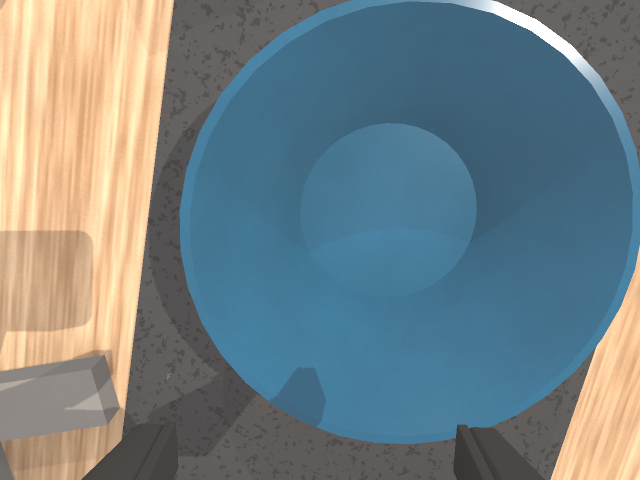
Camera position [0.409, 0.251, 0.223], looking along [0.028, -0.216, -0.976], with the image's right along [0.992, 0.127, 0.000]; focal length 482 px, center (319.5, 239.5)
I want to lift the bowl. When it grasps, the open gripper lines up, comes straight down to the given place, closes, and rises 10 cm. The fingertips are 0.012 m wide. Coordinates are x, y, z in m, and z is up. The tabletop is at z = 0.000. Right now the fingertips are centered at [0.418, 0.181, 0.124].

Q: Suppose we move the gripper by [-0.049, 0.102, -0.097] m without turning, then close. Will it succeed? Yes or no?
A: No
